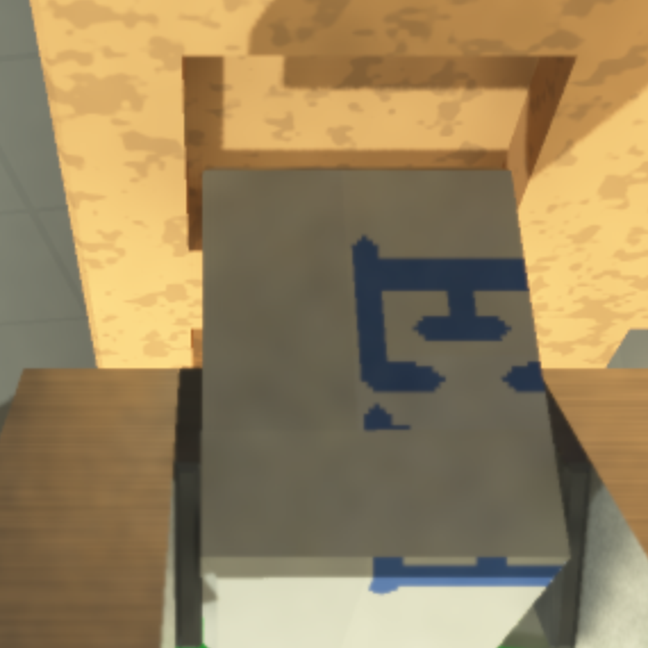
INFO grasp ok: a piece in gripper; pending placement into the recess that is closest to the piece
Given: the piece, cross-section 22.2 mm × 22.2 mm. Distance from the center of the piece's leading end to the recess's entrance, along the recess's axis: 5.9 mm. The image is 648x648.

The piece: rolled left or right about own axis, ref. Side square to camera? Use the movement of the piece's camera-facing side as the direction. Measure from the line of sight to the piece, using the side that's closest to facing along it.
Right
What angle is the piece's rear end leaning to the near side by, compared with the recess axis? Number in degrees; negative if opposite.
0
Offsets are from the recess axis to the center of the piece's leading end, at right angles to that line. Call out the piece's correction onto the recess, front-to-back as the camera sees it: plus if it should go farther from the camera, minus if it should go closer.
-1.3 mm
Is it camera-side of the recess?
No.
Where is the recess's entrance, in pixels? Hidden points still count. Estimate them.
(360, 164)
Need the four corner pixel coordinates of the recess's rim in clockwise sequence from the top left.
(181, 55), (577, 55), (502, 250), (188, 250)
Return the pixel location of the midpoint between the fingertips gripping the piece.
(354, 447)
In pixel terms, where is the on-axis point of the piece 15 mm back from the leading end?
(354, 413)
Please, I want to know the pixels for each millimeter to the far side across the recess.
6.7
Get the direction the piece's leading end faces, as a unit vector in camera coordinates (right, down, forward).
[0.00, -0.84, 0.55]
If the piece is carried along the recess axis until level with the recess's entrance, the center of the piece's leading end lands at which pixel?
(339, 174)
